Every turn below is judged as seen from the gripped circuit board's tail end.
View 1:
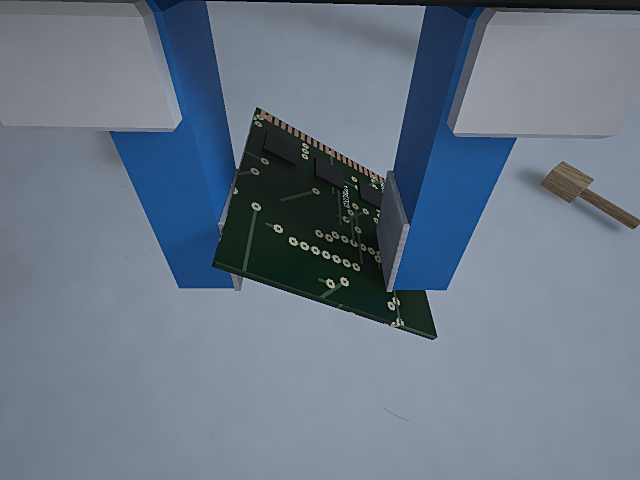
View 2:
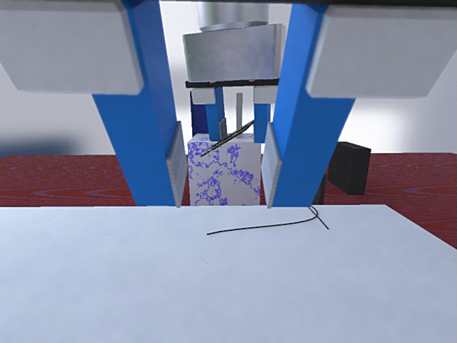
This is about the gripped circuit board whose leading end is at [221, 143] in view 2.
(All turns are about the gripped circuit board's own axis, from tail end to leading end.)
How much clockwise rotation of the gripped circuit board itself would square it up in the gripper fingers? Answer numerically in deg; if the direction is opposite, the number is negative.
-31

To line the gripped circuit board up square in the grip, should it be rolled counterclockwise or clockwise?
Counterclockwise
